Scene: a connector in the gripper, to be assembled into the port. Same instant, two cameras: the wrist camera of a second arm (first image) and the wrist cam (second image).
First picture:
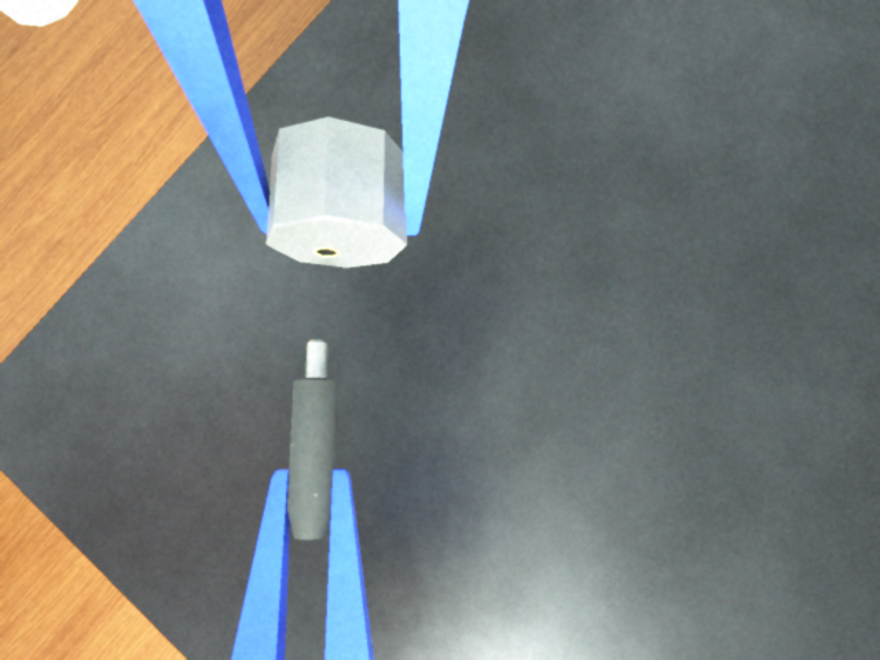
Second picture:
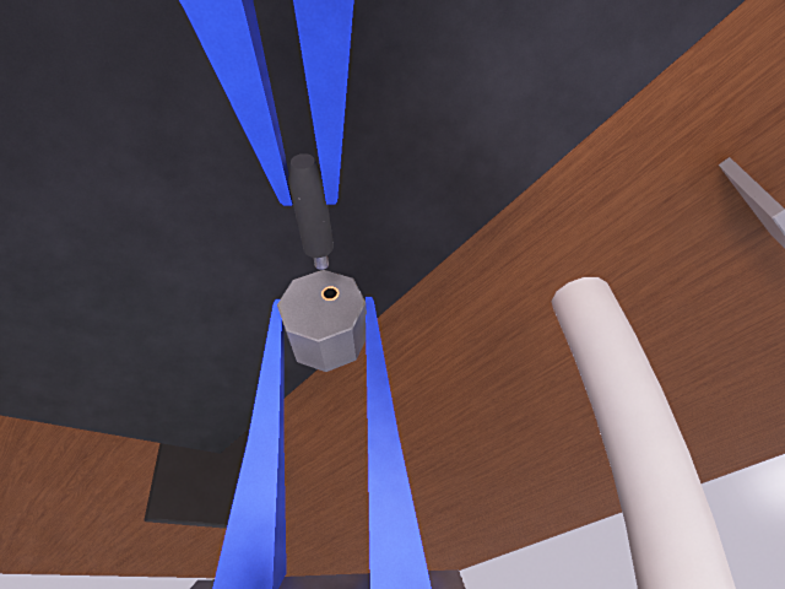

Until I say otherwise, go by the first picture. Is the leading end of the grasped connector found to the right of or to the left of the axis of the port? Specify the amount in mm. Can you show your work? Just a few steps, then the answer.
Leading end at [317, 340], port at [326, 252]
Gap along the axis ≈ 27.5 mm
Pushed straight in, it lands at [321, 243]
Its miss has a component of 4.9 px to the left
Scale that way ≈ 3.59 px/mm
Offset = 4.9 / 3.59 = 1.4 mm
So: 1.4 mm left
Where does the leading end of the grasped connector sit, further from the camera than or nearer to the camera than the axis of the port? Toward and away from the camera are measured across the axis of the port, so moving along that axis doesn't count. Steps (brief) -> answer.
The first picture: leading end at [317, 340], port at [326, 252]
The second picture: leading end at [322, 265], port at [330, 293]
Let g be the gap along the axis, d the offset away from the first picture's camera, and s the offset to the right in the first picture
s ≈ -1.4 mm
In the first picture it looks 23.7 mm out along the axis: 0.94 g + 0.33 d = 23.7
In the second picture it looks 11.4 mm out along the axis: 0.61 g + 0.74 d + 0.29 s = 11.4
Solving: g = 27.6 mm, d = -6.8 mm
So: nearer
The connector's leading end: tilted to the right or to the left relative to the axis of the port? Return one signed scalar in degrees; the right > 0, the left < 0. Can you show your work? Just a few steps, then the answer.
Leading end at [317, 340]
30 mm back along its center line: [312, 455]
If it were straight, that would be at [312, 455]
The difference has a component of 0.0 px to the left
At about 3.99 px/mm, that's 0.0 / 3.99 = 0.0 mm
Its tail end leans asin(0.0 / 30) = 0° that way
So: 0
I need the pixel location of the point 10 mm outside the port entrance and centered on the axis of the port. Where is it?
[325, 285]
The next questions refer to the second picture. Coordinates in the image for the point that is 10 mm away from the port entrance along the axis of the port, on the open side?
[327, 279]
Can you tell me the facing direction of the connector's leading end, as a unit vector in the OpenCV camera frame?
[0.00, 0.60, 0.80]
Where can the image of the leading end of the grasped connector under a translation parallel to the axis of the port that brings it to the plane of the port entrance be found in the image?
[329, 305]
